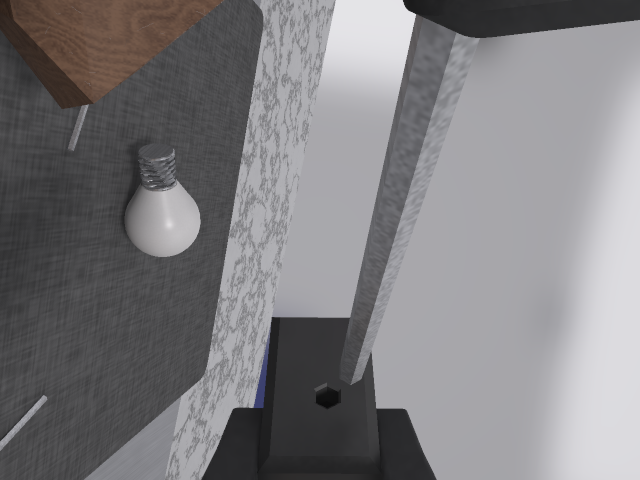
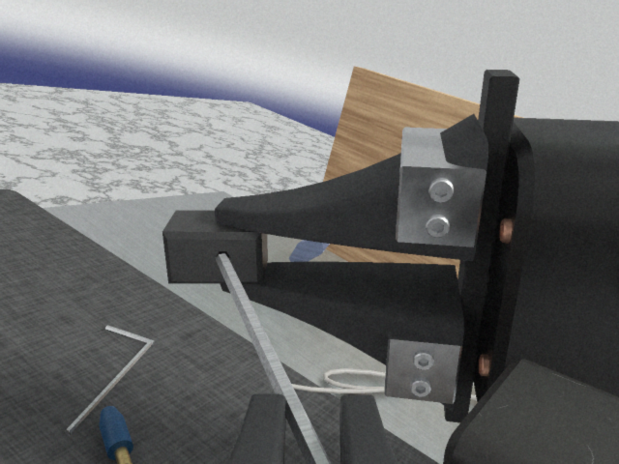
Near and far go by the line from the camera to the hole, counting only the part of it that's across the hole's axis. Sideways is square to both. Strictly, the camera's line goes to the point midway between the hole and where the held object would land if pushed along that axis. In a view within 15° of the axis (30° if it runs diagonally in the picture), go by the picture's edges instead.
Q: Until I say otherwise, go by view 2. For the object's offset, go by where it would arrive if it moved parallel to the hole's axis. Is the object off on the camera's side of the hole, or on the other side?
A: the camera's side
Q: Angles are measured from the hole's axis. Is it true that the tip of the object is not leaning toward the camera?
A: Yes
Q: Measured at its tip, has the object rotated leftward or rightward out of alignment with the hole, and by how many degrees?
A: Leftward, 18°
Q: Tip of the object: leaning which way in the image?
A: Left
